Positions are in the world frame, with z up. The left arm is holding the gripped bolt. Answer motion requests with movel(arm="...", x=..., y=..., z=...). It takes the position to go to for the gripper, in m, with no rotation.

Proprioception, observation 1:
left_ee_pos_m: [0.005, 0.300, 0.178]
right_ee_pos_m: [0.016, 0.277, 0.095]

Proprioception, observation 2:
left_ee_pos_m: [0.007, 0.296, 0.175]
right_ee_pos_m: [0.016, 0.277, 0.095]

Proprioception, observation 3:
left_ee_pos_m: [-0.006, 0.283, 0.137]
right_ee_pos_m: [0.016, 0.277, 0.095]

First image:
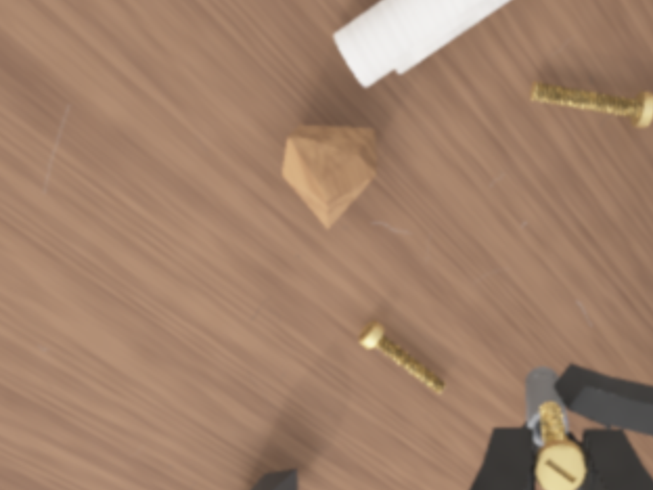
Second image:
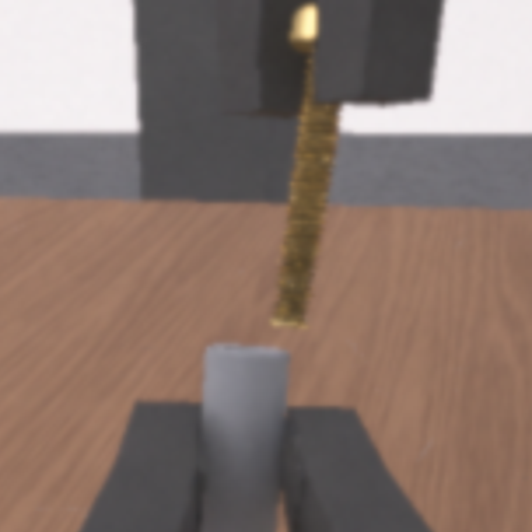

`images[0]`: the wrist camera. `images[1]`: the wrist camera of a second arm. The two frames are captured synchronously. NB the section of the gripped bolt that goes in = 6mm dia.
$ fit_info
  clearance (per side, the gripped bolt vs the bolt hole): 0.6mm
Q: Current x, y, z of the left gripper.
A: [-0.006, 0.283, 0.137]
